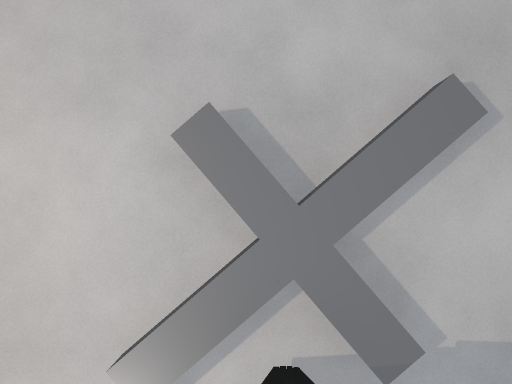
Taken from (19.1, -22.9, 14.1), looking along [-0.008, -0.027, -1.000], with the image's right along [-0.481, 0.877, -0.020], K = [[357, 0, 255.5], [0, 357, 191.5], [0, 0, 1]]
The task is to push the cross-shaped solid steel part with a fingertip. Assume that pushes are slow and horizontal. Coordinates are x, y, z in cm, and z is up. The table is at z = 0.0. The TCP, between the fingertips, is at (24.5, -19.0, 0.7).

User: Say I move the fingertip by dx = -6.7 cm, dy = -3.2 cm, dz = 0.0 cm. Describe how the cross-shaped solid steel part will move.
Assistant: It slides along with almost no turn.
